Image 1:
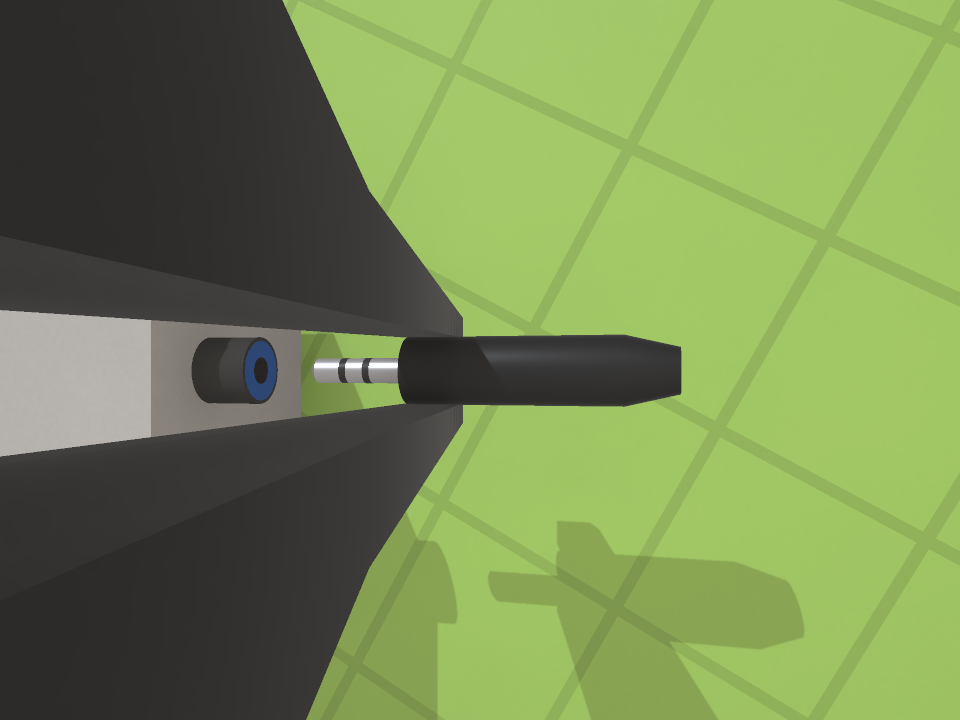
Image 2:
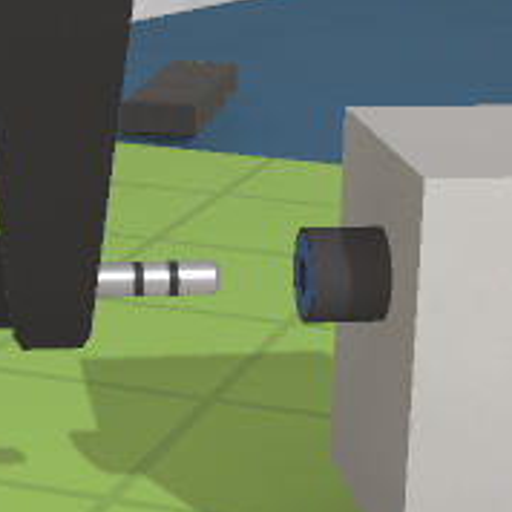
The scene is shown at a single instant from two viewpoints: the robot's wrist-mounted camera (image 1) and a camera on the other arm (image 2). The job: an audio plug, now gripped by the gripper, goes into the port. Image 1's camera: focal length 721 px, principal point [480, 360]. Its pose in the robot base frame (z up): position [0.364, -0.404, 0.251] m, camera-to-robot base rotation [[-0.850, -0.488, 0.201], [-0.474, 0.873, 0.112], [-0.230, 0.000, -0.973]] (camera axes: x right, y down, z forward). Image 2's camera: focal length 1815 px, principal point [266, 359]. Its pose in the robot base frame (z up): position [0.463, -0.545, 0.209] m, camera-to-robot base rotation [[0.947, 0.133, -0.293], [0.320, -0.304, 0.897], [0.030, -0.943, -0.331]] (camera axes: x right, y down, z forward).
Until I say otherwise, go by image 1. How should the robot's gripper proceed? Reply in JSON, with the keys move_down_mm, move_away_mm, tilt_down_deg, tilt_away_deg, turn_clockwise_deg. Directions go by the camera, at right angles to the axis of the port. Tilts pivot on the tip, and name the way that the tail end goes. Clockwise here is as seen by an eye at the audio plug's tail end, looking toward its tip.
{"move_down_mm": 0.0, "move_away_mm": 0.0, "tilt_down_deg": 0, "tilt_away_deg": 0, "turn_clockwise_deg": 0}
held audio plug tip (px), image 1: [316, 370]
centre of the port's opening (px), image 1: [261, 370]
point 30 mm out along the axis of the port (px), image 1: [460, 371]
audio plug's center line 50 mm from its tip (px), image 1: [678, 370]
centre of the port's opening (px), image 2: [302, 275]
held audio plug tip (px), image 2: [218, 277]
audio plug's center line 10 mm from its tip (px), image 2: [119, 279]
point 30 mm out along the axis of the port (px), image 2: [4, 282]
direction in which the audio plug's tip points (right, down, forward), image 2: [0.98, -0.03, 0.19]
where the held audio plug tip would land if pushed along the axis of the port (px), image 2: [303, 275]
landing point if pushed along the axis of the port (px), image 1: [260, 370]
